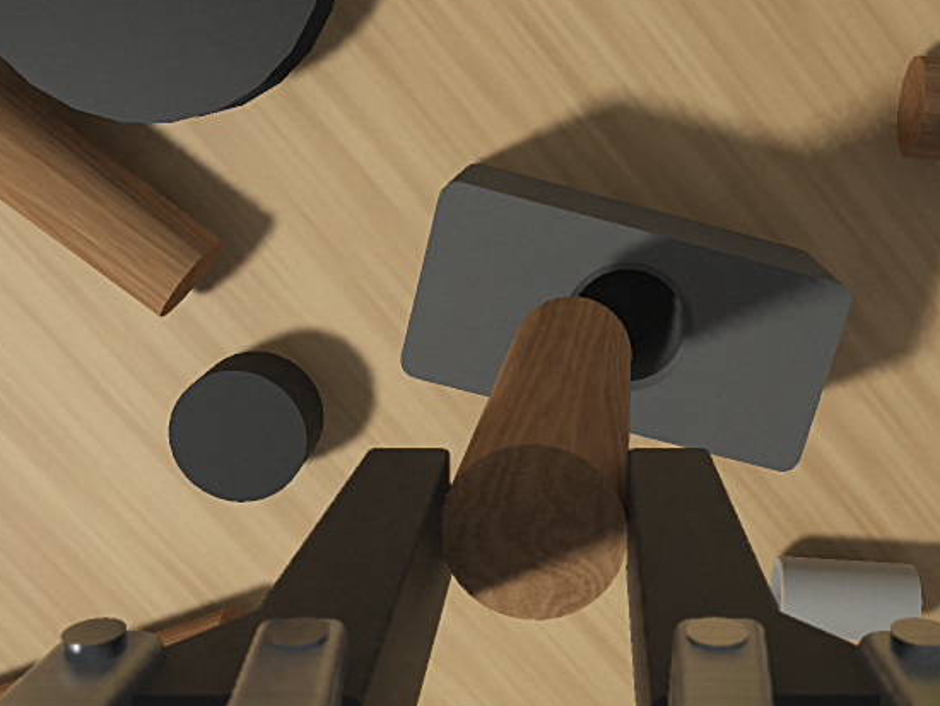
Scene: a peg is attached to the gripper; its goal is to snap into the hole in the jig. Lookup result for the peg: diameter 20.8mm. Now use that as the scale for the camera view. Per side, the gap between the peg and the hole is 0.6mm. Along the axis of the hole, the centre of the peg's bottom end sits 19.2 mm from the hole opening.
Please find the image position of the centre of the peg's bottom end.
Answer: (571, 354)

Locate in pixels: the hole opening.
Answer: (627, 327)

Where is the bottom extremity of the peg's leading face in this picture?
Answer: (572, 411)

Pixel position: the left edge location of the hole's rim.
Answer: (569, 327)

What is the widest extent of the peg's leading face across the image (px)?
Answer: 118

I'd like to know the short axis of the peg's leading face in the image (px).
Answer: 114

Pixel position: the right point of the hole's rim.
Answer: (685, 327)

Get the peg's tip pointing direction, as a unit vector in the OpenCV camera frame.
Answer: [0.04, -0.25, 0.97]

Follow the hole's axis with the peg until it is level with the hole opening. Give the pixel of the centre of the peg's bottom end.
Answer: (573, 330)

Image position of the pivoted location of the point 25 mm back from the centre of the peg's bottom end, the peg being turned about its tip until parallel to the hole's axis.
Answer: (569, 392)

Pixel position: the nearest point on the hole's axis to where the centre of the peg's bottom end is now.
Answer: (630, 351)

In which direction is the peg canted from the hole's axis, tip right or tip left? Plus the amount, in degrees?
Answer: 2.2° right

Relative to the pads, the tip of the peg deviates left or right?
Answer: Right

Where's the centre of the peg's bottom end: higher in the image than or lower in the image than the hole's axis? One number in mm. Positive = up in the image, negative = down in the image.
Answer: -0.6

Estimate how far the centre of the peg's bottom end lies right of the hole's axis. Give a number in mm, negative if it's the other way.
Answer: -10.3

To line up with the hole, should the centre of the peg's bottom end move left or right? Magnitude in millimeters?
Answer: 10.3 mm right

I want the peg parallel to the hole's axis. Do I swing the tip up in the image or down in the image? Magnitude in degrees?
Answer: 0.3° down
